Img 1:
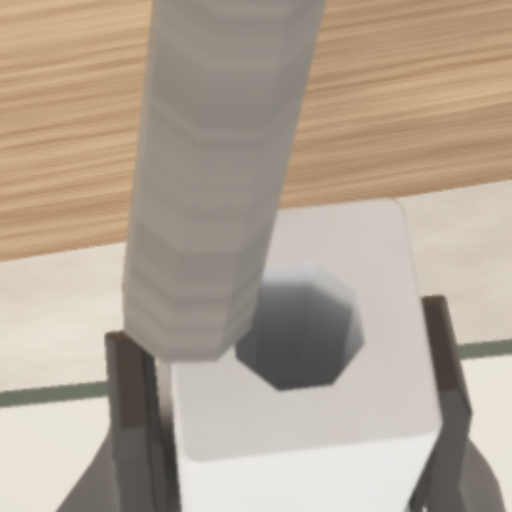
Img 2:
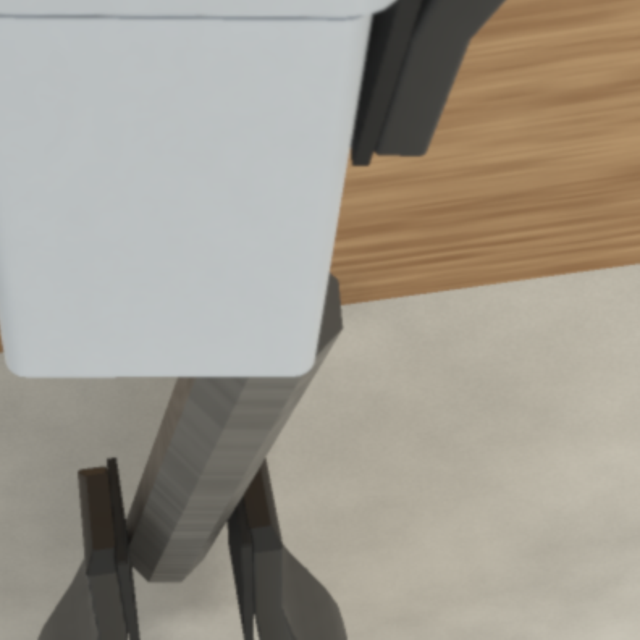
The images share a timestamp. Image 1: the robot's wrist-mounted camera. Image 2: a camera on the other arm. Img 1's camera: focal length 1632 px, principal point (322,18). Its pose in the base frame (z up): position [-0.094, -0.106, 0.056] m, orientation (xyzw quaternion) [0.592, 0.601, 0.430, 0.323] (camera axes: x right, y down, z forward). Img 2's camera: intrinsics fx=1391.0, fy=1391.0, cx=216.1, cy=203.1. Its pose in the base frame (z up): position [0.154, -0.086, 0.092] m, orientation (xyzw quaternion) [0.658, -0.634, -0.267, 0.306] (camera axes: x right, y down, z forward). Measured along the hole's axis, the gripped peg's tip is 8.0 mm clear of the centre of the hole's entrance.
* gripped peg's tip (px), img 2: (278,302)
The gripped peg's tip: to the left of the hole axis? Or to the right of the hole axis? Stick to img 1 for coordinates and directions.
left
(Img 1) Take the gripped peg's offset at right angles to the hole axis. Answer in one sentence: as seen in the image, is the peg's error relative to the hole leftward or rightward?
Its error is leftward.
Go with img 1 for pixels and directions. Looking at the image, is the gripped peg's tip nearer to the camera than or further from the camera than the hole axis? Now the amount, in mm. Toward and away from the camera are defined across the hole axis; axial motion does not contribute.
nearer, 1.4 mm
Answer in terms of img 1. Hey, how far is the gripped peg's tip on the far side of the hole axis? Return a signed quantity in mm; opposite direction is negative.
-1.4
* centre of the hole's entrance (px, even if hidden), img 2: (160,253)
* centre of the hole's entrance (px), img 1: (297,325)
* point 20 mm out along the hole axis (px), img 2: (160,374)
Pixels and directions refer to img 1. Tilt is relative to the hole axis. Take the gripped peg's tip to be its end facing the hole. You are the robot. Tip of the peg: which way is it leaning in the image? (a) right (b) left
b
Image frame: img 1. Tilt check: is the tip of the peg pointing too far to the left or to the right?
left
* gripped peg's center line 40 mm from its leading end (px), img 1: (232,30)
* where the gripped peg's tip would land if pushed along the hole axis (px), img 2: (284,250)
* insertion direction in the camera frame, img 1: [-0.06, 0.49, 0.87]
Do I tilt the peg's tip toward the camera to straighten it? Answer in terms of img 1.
No.
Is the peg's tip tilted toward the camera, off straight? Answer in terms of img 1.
Yes.
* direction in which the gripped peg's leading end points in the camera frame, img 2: [0.15, -0.46, -0.87]
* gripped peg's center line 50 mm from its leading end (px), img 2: (200,466)
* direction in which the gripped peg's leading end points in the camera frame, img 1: [-0.15, 0.65, 0.75]
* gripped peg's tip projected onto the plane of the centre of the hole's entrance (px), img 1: (187,334)
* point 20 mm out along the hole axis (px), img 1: (307,250)
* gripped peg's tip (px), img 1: (185,306)
